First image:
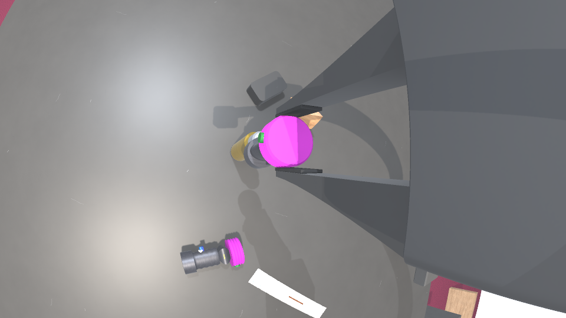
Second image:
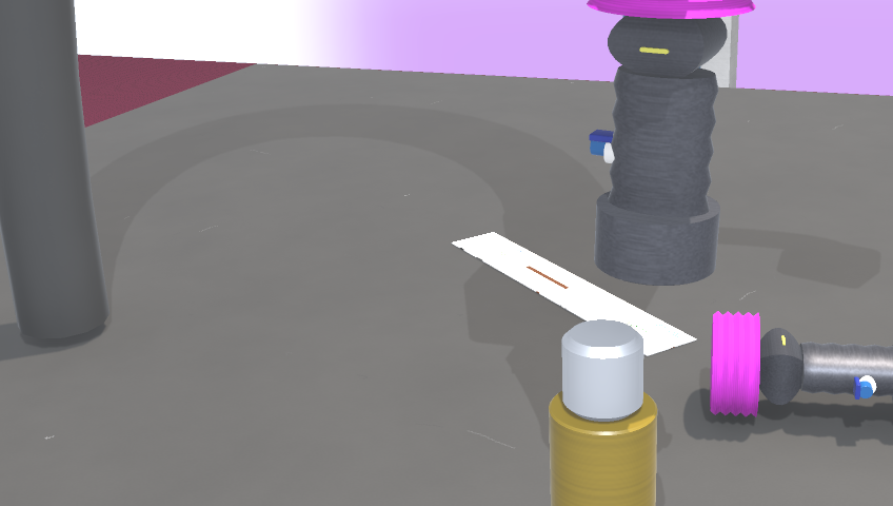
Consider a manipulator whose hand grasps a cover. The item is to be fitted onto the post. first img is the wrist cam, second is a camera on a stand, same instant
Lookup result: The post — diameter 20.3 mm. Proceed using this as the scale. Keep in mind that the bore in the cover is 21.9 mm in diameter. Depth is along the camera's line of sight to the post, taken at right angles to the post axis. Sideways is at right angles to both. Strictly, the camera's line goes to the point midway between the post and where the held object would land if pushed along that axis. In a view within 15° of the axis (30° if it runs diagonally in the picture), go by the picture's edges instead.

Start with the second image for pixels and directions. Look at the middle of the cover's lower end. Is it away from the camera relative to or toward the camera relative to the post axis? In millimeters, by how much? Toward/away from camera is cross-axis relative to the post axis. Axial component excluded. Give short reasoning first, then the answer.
The second image: leading end at [654, 263], post at [602, 333]
The first image: leading end at [257, 154], post at [261, 139]
Let g be the gap along the axis, d the offset away from the second image's camera, and s the offset to the right in the second image
s ≈ 12.8 mm
In the second image it looks 18.0 mm out along the axis: 0.9 g + 0.43 d - 0.01 s = 18.0
In the first image it looks 11.3 mm across the axis (down is positive): 0.95 d - 0.31 s = 11.3
Solving: g = 12.5 mm, d = 16.1 mm
Answer: away, 16.1 mm
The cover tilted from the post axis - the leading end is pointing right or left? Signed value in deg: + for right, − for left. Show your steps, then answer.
Leading end at [654, 263]
50 mm back along its center line: [666, 69]
If it were straight, that would be at [657, 69]
The difference has a component of 8.7 px right
At about 4.23 px/mm, that's 8.7 / 4.23 = 2.1 mm
Its tail end leans asin(2.1 / 50) = 2° that way, so its leading end points left
Answer: -2
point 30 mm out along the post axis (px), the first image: [271, 133]
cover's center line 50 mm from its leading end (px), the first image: [275, 146]
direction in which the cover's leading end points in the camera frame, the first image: [-0.38, 0.10, 0.92]
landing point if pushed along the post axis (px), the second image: [653, 307]
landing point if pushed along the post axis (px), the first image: [253, 155]
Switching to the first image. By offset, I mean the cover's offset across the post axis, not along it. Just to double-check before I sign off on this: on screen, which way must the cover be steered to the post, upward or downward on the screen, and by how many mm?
Upward, 12.3 mm
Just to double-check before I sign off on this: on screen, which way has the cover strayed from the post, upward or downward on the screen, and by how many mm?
Downward, 12.3 mm
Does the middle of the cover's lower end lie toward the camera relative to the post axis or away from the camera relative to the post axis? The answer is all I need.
toward
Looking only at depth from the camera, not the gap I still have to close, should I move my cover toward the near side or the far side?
Toward the far side.
